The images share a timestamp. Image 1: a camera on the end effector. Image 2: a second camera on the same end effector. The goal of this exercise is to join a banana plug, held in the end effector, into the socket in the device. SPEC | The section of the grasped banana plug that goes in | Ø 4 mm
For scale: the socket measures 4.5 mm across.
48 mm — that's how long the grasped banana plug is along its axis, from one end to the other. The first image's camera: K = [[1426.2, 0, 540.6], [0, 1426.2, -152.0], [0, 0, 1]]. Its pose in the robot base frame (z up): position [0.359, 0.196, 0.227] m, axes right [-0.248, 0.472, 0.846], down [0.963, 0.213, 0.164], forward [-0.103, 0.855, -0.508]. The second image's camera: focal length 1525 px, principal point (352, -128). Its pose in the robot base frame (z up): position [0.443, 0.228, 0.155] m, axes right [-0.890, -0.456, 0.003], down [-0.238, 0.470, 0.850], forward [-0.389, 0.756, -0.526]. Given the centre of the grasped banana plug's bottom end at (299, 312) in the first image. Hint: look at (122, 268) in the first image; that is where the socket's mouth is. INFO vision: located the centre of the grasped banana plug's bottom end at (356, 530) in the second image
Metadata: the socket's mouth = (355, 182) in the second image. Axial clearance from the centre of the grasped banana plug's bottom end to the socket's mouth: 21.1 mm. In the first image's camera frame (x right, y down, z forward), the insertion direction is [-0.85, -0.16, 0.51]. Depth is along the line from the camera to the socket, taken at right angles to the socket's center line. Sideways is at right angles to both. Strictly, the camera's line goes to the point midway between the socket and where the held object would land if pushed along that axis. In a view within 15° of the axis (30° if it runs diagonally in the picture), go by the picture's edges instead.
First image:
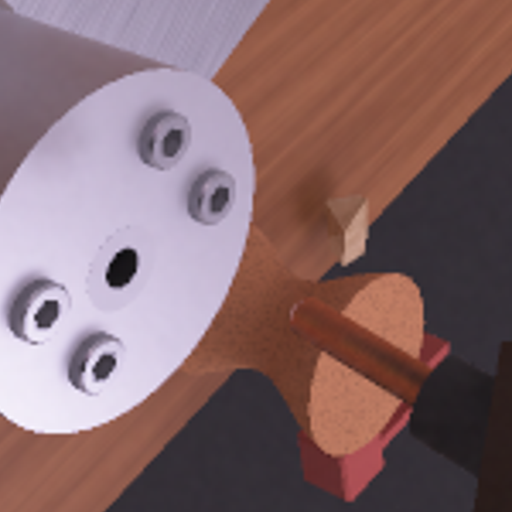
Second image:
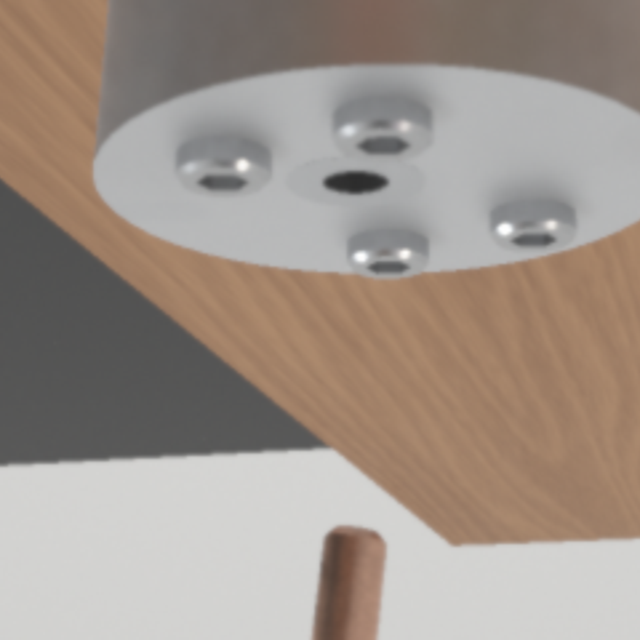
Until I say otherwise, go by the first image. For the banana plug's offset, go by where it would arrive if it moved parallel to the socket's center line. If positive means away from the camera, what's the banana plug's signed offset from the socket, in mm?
+3.1 mm

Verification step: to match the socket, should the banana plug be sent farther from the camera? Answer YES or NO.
NO

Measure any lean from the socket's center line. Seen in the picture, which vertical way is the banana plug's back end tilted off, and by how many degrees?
Down, 7°

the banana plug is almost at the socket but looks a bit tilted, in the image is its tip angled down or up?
its tip is angled up.
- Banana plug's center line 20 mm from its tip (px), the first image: (453, 406)
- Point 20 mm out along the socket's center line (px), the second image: (357, 498)
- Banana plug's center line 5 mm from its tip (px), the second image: (346, 618)
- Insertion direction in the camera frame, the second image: [0.00, -0.85, 0.53]
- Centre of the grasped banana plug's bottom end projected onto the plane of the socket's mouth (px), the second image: (355, 204)
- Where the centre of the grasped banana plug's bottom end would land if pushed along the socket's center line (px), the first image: (152, 248)
